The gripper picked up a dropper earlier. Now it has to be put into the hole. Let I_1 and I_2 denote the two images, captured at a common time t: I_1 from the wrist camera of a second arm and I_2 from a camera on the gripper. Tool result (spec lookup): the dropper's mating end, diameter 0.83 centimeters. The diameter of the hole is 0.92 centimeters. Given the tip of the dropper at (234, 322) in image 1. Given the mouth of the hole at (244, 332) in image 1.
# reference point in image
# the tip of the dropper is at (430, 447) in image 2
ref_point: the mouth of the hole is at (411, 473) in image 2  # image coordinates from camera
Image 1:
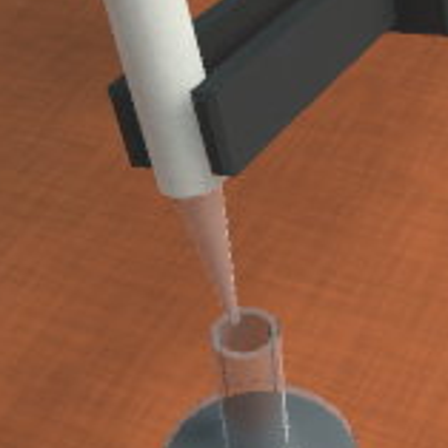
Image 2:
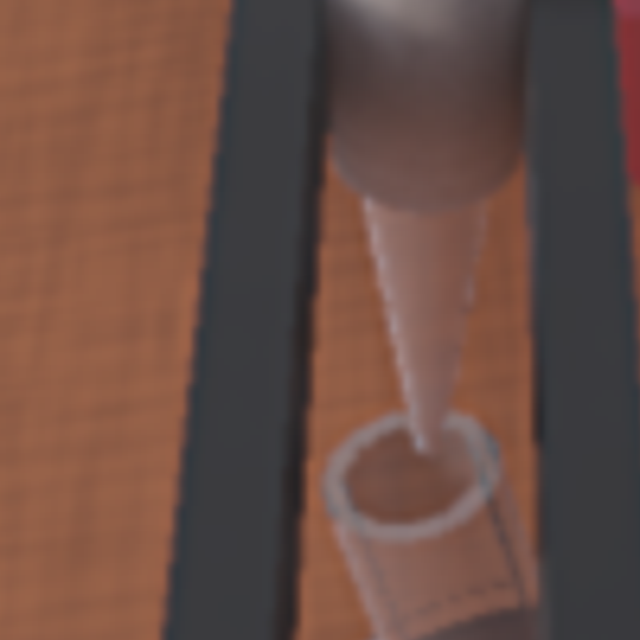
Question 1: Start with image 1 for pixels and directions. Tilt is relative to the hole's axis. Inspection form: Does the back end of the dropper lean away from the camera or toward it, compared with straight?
The back end leans 11° away from the camera.

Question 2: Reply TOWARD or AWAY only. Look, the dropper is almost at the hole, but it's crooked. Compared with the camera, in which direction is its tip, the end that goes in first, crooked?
TOWARD

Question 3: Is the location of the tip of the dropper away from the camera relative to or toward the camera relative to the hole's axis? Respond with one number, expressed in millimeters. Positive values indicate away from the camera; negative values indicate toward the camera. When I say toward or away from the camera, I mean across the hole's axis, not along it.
1

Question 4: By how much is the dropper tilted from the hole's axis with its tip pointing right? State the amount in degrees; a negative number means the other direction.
8

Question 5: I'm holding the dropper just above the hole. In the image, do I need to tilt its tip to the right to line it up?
No

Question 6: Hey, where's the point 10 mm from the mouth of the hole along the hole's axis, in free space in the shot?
(240, 291)

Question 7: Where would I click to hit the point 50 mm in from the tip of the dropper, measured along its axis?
(160, 58)

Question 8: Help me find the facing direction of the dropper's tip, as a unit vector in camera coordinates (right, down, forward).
[0.16, 0.71, 0.68]

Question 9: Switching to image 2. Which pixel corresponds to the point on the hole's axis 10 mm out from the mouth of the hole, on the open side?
(375, 373)

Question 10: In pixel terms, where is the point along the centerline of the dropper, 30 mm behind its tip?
(426, 131)

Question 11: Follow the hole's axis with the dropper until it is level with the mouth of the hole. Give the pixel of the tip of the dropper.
(437, 467)

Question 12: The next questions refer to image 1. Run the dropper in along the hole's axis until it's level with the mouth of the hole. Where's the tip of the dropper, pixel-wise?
(235, 330)
